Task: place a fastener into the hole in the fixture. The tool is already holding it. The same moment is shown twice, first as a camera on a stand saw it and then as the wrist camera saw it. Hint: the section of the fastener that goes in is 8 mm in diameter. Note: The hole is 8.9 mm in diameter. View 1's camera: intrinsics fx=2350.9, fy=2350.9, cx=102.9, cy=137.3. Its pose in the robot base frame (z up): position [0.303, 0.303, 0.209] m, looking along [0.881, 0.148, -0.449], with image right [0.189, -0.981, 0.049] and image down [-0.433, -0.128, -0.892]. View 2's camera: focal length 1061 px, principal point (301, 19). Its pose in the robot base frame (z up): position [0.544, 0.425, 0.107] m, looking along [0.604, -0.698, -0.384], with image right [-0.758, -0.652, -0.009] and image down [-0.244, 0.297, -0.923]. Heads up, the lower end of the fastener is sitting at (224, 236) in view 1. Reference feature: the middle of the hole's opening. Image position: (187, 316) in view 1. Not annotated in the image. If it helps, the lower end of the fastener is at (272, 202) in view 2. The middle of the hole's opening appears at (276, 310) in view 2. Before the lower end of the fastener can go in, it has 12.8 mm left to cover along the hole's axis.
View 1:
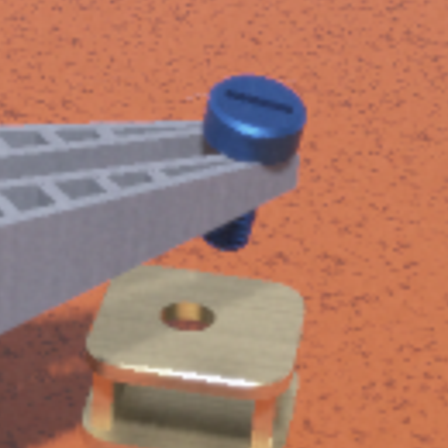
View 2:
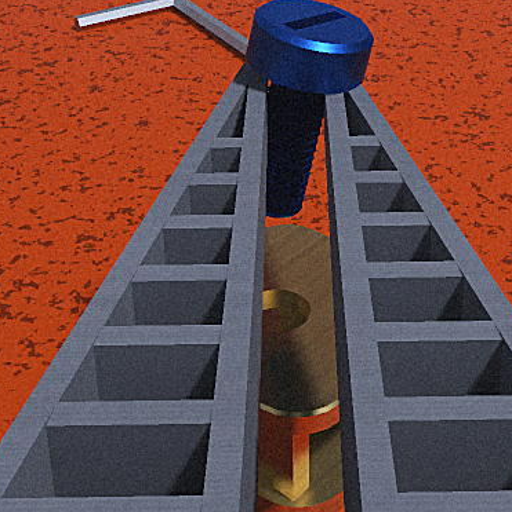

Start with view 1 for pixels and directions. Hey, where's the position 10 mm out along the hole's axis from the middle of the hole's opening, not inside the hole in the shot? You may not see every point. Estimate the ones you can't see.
(191, 261)

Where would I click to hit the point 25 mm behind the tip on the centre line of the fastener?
(256, 111)

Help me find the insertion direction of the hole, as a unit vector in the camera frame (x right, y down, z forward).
[-0.05, 0.89, 0.45]

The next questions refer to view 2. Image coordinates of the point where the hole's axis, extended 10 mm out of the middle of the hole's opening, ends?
(275, 247)

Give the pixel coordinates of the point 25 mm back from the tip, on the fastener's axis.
(312, 33)

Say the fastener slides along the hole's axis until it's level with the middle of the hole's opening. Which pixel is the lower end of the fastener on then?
(274, 282)

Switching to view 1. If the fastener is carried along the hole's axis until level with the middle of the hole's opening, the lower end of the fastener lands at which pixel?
(218, 306)

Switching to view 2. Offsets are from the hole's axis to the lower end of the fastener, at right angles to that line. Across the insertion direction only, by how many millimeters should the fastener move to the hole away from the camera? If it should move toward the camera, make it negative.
-6.1 mm

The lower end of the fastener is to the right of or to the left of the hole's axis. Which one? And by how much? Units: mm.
left, 0.3 mm

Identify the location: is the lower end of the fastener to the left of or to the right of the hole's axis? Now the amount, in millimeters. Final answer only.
left, 0.3 mm

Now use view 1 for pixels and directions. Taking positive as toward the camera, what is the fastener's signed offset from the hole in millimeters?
-3.8 mm

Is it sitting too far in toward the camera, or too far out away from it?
Too far out away from it

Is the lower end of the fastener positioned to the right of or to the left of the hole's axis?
right

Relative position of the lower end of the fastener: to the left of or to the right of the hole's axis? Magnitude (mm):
right, 4.8 mm
